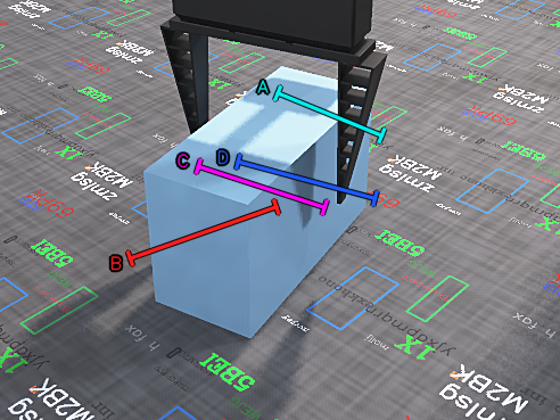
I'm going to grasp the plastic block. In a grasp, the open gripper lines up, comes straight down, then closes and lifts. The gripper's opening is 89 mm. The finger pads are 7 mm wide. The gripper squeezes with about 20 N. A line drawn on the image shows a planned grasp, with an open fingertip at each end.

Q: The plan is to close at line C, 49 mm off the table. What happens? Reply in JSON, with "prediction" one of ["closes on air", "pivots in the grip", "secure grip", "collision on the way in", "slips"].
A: {"prediction": "secure grip"}
